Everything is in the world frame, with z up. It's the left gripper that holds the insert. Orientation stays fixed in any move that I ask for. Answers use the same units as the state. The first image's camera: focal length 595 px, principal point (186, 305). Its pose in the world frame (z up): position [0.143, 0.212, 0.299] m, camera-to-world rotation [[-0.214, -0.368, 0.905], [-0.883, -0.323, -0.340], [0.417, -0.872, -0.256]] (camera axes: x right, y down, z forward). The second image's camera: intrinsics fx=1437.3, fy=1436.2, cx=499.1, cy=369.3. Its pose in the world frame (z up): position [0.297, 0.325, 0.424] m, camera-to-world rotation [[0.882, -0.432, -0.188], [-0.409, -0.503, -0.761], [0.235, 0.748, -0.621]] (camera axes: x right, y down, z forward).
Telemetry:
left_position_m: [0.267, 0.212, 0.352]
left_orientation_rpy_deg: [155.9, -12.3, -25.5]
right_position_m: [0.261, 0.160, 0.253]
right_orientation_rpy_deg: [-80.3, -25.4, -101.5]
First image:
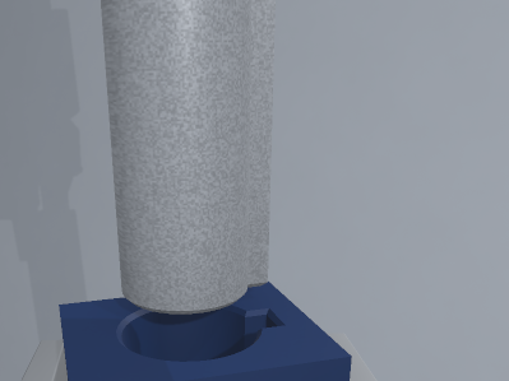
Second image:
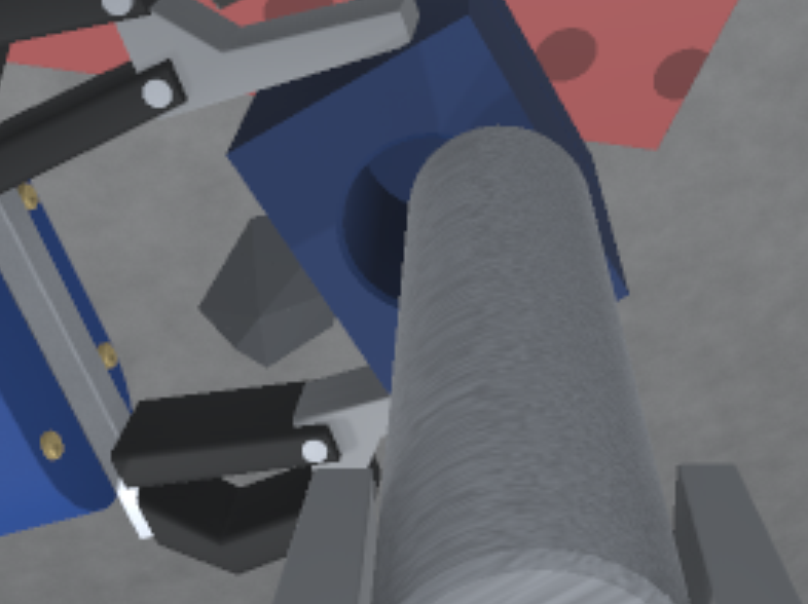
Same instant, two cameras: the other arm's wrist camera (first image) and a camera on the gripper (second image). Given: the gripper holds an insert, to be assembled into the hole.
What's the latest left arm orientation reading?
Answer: [155.9, -12.3, -25.5]
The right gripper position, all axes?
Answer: [0.261, 0.160, 0.253]
